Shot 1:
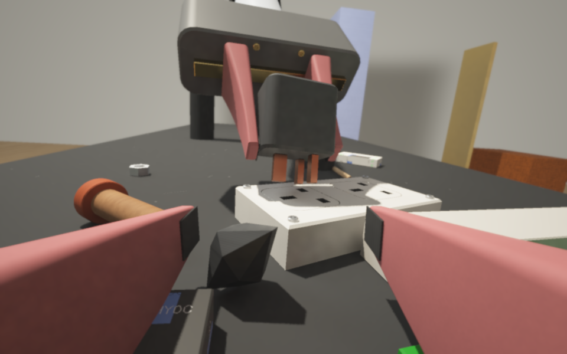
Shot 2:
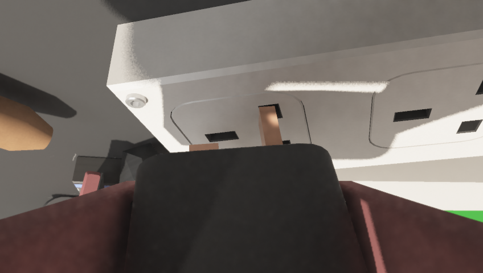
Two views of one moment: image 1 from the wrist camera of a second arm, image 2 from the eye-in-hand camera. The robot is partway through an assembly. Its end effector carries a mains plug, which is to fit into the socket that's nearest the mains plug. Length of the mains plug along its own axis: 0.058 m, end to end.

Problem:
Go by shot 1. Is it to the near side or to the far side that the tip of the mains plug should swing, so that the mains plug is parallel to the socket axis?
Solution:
Far side

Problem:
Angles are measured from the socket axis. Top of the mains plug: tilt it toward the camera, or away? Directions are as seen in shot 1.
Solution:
Toward

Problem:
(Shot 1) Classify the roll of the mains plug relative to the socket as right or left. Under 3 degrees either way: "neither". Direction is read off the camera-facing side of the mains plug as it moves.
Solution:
Left

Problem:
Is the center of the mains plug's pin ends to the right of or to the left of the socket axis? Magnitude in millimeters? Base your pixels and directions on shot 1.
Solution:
6.1 mm left

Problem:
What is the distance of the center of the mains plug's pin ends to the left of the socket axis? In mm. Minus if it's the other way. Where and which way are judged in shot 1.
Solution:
6.1

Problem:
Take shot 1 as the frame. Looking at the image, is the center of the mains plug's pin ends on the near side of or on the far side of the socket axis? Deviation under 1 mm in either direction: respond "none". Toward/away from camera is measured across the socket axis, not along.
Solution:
Far side
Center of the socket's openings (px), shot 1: (299, 196)
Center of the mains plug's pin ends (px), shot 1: (290, 182)
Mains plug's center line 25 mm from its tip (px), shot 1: (292, 142)
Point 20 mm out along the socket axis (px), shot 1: (301, 163)
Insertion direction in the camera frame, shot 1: [-0.07, 0.97, 0.23]
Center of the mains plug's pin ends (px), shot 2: (231, 145)
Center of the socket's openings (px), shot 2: (246, 134)
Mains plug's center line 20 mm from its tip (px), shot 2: (236, 205)
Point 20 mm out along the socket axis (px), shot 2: (246, 197)
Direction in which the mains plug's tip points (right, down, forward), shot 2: [-0.09, -0.71, 0.70]
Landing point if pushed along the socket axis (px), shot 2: (231, 123)
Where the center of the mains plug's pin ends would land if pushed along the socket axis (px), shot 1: (289, 193)

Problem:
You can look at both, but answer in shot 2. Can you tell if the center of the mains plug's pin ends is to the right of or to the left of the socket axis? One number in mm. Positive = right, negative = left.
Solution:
-4.3
